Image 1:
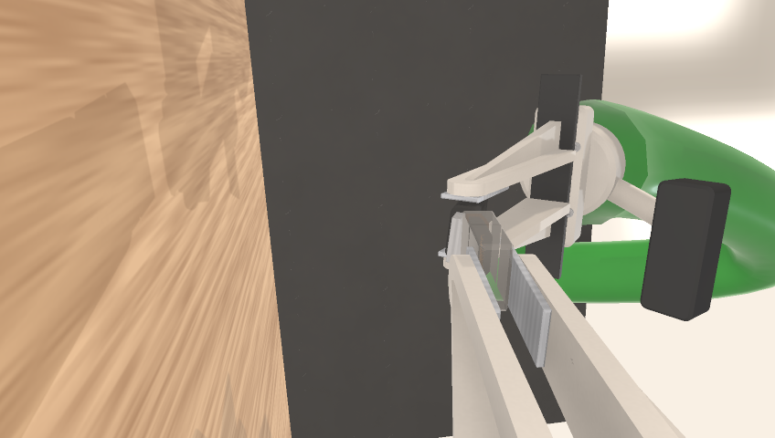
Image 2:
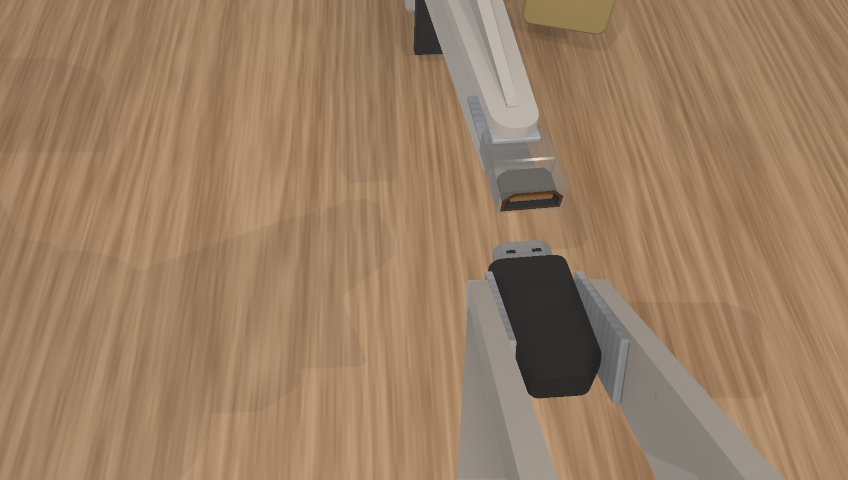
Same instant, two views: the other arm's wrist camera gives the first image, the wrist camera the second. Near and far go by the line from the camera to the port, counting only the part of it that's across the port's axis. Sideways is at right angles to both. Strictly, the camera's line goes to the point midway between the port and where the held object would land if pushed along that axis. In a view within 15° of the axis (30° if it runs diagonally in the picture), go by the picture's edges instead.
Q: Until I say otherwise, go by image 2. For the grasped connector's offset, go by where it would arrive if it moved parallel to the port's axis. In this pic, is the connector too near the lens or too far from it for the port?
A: Too far
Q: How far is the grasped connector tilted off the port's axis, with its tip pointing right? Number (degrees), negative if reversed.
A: 0
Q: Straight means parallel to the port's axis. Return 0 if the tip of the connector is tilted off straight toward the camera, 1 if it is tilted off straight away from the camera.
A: 1
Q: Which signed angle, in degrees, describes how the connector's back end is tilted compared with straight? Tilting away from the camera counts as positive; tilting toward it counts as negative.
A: -20°
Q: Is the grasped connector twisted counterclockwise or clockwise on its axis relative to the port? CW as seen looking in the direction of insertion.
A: counterclockwise
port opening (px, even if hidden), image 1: (475, 240)
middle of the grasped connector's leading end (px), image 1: (455, 241)
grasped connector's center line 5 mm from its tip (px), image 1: (458, 237)
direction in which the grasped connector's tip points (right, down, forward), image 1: [-0.29, 0.22, -0.93]
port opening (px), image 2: (532, 200)
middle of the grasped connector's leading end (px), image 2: (520, 248)
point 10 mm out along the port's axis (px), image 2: (542, 231)
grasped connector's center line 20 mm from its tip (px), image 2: (535, 300)
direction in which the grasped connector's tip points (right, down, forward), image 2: [-0.03, -0.56, 0.83]
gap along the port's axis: 12 mm
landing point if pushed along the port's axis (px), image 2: (509, 211)
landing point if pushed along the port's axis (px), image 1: (462, 258)
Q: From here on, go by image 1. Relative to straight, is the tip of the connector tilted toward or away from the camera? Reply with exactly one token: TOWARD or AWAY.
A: TOWARD
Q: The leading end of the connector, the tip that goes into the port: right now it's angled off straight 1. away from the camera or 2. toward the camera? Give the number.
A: 2
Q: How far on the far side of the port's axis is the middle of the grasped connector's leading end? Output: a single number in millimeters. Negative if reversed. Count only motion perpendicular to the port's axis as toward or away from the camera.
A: 4
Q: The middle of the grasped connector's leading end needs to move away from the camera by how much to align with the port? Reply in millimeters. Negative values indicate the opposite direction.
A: -4
